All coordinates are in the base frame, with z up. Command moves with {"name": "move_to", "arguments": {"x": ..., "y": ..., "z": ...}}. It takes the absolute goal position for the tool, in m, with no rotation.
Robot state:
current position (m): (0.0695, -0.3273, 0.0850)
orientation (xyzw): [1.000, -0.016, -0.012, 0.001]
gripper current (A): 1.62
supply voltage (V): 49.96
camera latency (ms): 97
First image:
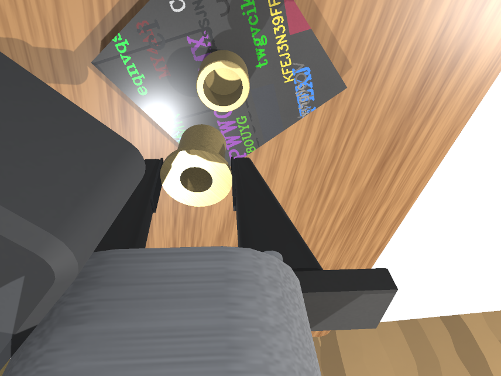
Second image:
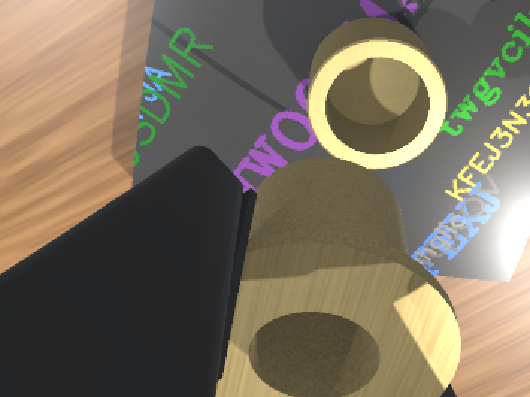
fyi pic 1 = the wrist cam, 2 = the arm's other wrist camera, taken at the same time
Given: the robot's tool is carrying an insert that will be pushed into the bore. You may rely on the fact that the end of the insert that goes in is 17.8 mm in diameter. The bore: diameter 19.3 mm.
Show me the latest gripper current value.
1.62 A

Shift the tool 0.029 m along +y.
{"name": "move_to", "arguments": {"x": 0.0695, "y": -0.2983, "z": 0.0850}}
